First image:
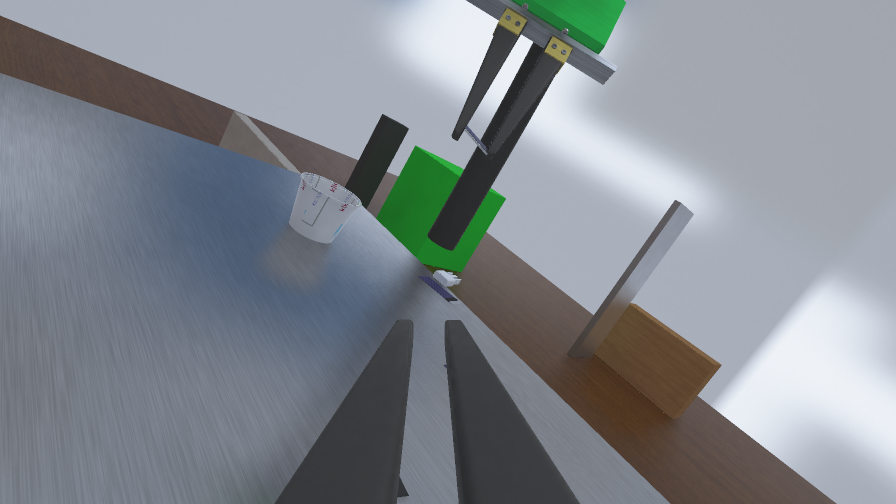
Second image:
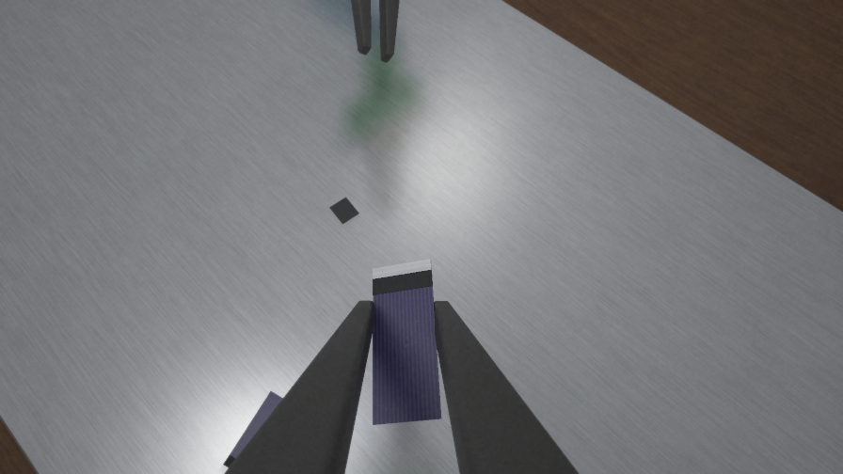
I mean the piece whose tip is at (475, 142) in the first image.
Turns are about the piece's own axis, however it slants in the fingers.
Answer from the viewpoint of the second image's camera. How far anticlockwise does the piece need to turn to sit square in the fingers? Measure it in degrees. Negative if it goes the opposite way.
-17.8
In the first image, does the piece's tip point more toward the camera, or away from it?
Toward
